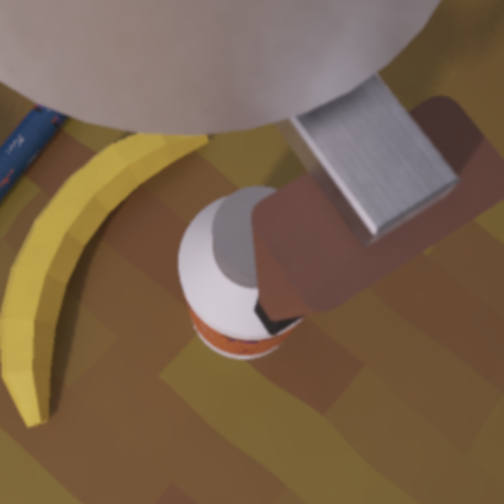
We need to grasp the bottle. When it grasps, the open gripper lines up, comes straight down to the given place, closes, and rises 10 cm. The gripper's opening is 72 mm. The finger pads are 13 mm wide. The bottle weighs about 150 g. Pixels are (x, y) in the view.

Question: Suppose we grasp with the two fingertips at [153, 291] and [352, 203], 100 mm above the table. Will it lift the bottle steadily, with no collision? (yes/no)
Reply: yes
